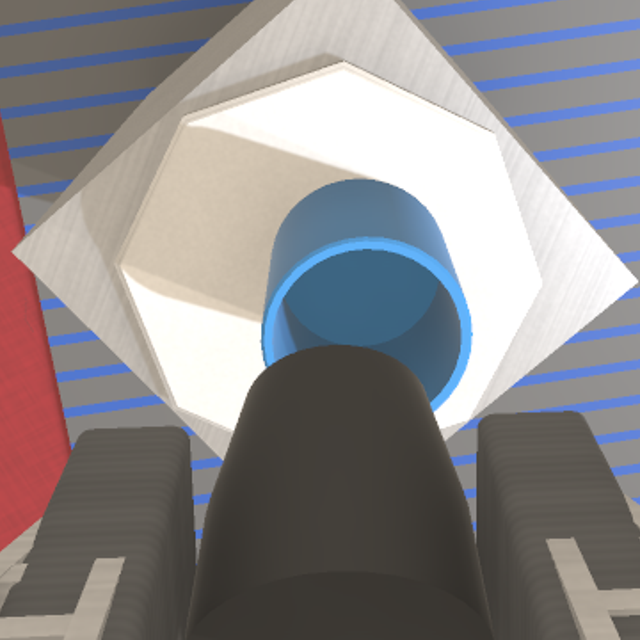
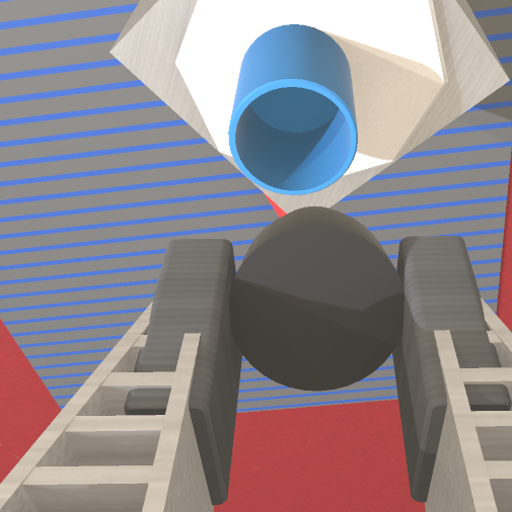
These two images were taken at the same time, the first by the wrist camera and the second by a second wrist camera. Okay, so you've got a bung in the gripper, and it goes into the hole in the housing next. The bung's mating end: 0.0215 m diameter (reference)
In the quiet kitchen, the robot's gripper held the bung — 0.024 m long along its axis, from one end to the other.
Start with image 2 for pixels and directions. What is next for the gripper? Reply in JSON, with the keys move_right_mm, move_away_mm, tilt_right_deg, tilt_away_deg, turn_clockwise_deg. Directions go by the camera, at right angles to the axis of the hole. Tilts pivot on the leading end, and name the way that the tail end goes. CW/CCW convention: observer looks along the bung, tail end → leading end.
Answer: {"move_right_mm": -4.0, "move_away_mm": -4.9, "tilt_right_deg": 0, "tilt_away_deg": 22, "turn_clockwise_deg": 0}
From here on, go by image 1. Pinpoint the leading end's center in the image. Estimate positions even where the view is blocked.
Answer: (336, 411)
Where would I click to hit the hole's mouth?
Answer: (367, 339)
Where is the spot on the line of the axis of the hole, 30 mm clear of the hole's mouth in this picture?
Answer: (381, 470)
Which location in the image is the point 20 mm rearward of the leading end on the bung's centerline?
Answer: (339, 614)
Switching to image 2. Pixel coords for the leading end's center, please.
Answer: (314, 256)
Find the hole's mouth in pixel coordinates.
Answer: (293, 142)
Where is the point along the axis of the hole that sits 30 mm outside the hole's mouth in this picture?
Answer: (289, 238)
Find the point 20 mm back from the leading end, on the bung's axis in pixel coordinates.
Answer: (316, 300)
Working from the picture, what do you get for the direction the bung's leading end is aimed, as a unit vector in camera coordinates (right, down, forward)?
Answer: [-0.02, -0.35, 0.94]
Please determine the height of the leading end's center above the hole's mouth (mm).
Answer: 28 mm
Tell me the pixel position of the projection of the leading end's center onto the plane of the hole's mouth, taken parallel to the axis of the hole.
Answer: (313, 164)
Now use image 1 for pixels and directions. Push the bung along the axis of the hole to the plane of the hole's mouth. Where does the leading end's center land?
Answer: (333, 299)
